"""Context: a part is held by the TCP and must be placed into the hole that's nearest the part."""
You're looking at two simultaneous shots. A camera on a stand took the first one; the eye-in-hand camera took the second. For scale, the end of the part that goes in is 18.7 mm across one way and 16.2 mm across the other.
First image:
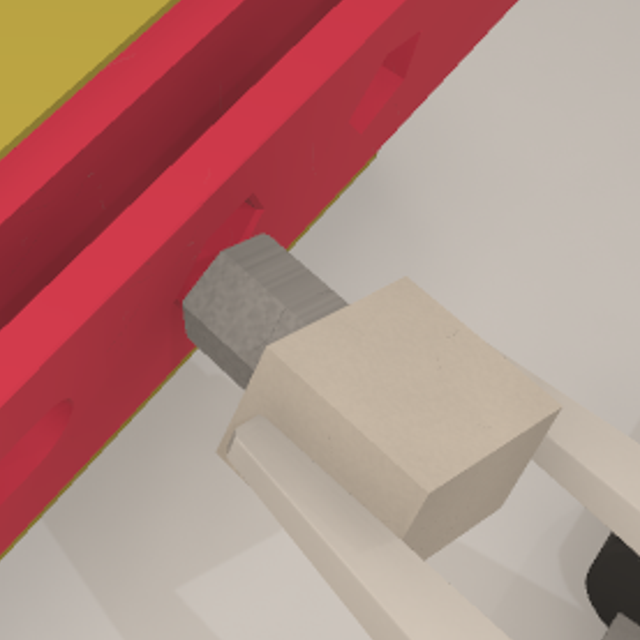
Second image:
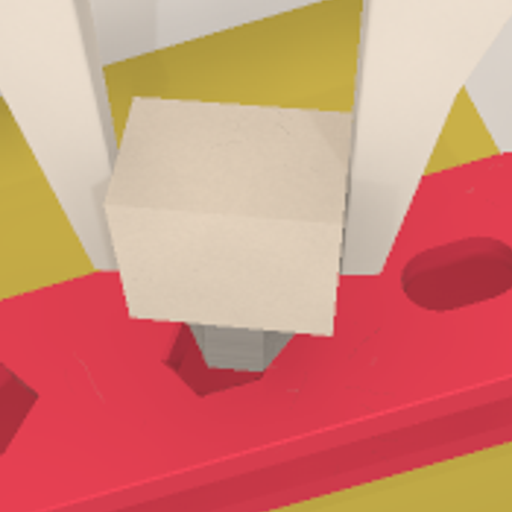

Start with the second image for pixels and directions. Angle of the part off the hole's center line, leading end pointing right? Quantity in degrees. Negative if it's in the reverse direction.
-9
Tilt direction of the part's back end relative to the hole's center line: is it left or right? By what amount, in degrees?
9 degrees right
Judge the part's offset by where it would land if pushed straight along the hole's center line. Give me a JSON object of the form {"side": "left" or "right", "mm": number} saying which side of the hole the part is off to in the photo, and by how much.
{"side": "right", "mm": 4.2}
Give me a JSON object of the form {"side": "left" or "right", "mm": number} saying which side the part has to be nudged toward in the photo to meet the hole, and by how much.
{"side": "left", "mm": 4.2}
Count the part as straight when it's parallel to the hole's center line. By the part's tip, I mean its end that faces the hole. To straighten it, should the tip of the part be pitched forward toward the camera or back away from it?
The tip should be pitched forward toward the camera.
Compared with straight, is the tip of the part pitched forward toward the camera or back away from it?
The tip is pitched back away from the camera.
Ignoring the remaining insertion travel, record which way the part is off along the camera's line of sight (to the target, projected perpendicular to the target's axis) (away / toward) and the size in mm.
Toward, 1.9 mm
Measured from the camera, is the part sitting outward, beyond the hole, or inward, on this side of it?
Inward
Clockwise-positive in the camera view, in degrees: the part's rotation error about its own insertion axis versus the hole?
19°
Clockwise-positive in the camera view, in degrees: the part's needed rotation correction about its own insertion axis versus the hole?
-19°
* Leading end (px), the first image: (223, 282)
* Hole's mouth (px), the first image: (220, 255)
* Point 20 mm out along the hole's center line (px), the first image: (336, 336)
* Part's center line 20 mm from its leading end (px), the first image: (327, 375)
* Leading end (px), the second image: (241, 330)
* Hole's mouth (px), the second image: (220, 342)
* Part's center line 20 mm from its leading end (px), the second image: (238, 263)
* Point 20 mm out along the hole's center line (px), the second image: (192, 276)
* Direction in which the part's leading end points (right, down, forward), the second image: [0.01, 0.59, 0.81]
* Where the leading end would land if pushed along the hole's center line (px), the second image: (246, 341)
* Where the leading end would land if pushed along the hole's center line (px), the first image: (203, 268)
